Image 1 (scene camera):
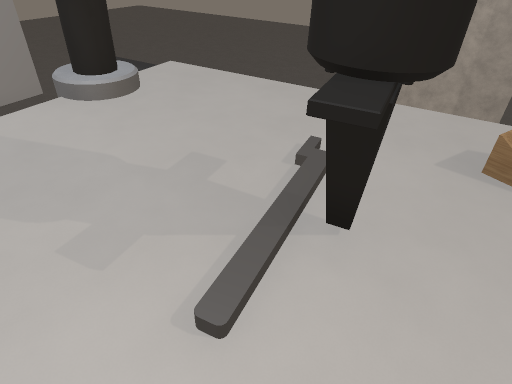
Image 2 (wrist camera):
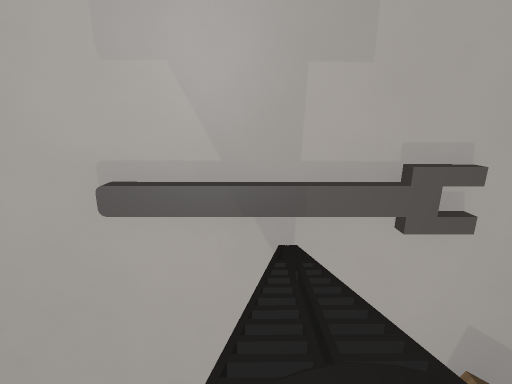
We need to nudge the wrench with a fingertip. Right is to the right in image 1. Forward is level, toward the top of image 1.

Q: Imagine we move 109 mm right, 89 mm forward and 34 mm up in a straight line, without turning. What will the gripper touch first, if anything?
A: Nothing
